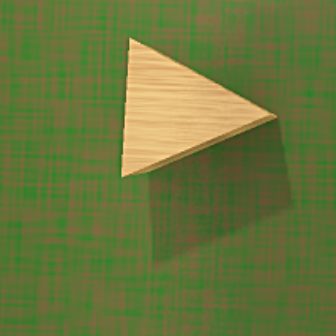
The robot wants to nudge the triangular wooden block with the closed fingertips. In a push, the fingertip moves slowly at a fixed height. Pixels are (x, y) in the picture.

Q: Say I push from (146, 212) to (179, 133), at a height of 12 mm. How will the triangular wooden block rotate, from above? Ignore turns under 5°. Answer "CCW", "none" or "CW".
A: CW
